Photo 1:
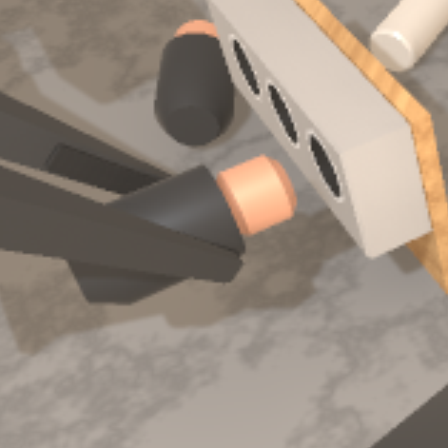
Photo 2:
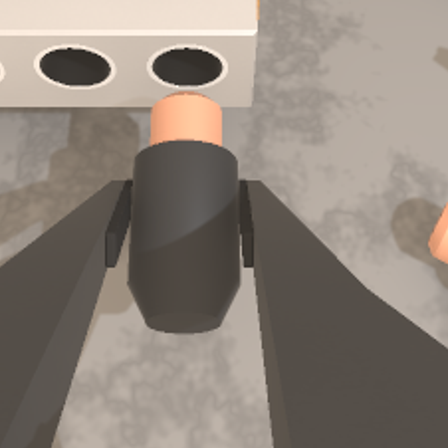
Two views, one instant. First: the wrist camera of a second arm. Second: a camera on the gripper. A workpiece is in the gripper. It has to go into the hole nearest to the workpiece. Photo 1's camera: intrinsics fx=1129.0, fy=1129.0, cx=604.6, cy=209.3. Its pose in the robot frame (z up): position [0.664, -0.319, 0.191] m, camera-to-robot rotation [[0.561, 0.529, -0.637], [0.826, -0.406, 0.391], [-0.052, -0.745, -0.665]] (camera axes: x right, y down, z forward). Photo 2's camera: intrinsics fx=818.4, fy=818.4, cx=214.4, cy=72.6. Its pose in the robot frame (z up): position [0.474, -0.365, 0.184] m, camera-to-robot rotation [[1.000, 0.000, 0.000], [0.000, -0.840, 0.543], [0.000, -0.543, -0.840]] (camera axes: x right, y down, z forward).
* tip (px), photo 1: (286, 182)
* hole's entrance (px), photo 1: (325, 166)
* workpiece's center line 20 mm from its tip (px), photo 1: (196, 220)
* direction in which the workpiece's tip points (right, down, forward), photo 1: [0.82, -0.41, 0.40]
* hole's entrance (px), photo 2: (187, 67)
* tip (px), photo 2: (186, 103)
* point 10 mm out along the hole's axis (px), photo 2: (186, 108)
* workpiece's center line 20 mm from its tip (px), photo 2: (185, 192)
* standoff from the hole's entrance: 9 mm
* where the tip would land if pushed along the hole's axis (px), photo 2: (187, 67)
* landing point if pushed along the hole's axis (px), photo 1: (324, 165)

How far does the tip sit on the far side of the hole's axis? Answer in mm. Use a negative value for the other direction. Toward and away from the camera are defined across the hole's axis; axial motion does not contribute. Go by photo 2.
0

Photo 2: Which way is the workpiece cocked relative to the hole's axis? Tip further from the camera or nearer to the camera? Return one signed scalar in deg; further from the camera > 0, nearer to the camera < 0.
0.0

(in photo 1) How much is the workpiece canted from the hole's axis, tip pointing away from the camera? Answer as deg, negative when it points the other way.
0.3

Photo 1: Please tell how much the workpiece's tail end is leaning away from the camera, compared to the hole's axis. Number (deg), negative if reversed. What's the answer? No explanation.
-0.3
